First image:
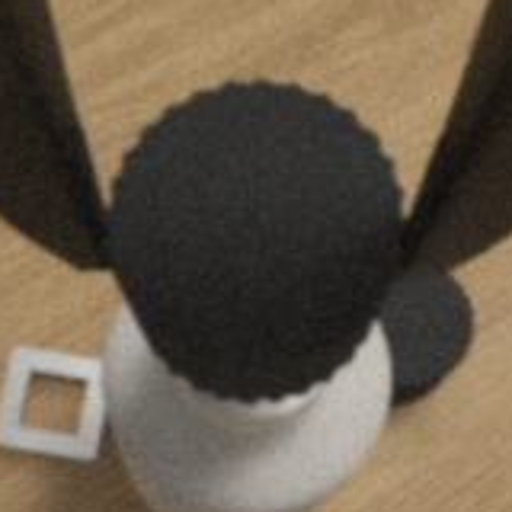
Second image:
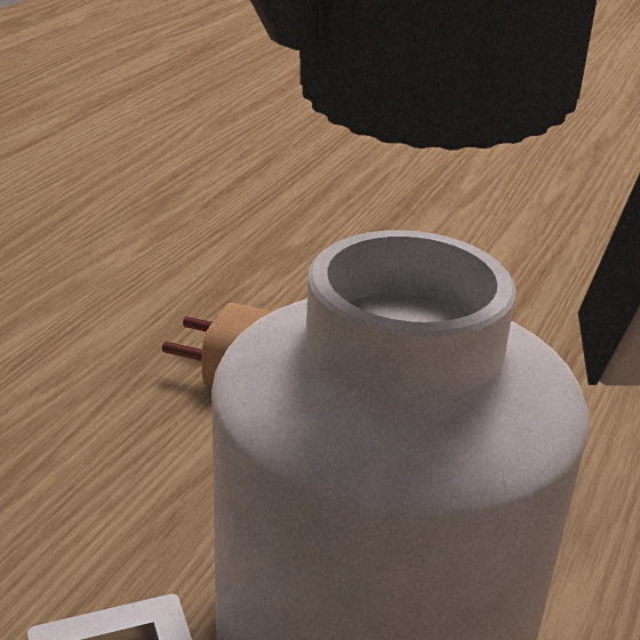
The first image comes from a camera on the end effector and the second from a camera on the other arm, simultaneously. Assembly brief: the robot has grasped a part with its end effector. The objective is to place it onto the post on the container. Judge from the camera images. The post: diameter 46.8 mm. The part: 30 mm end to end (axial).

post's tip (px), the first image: [254, 335]
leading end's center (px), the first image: [255, 282]
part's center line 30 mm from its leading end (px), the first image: [254, 220]
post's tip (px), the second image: [412, 276]
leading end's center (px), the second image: [438, 82]
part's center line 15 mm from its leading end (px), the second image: [444, 6]
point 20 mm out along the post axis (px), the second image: [421, 195]
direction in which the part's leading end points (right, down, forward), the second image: [0.00, 0.77, 0.63]
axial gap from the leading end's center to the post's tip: 47.0 mm
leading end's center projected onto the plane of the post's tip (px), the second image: [414, 291]
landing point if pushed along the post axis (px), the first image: [242, 356]
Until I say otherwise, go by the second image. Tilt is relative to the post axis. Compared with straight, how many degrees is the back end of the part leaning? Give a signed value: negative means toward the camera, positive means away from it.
-6°
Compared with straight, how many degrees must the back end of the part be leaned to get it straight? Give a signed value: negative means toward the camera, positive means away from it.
+6°
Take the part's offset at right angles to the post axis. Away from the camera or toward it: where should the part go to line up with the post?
Away from it
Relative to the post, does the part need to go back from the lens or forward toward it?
Back from the lens, 6.8 mm.
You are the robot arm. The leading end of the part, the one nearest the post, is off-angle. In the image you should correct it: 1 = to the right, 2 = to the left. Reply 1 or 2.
2
